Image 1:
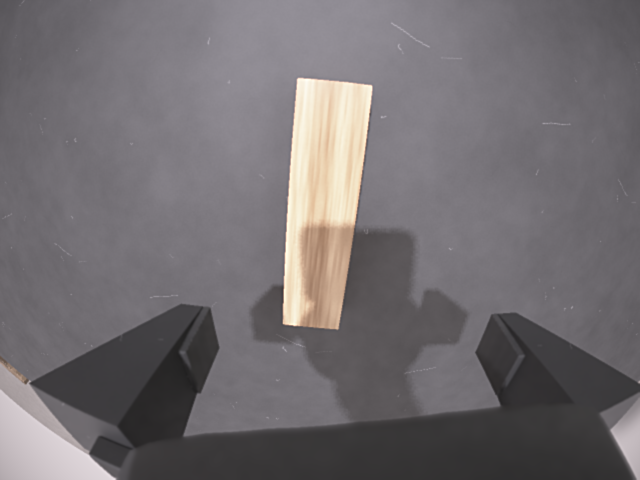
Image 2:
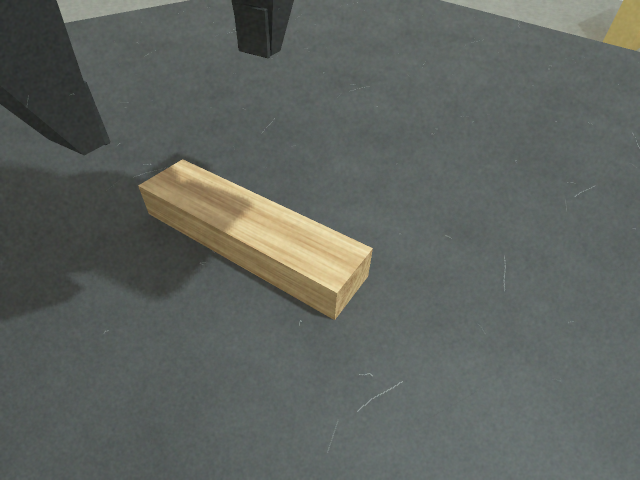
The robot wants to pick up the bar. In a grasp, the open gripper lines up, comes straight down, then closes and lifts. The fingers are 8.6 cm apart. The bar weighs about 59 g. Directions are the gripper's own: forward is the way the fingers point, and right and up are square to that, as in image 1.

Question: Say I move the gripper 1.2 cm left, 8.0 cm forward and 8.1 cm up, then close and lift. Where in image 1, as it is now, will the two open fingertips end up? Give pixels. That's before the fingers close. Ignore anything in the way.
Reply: (239, 78) and (415, 83)

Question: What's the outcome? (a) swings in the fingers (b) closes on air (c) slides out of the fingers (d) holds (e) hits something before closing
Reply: d

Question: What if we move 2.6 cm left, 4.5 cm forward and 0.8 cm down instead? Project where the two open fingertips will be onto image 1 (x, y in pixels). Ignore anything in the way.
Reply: (198, 273) and (384, 282)

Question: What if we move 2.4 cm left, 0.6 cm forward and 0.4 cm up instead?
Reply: (156, 298) and (414, 315)
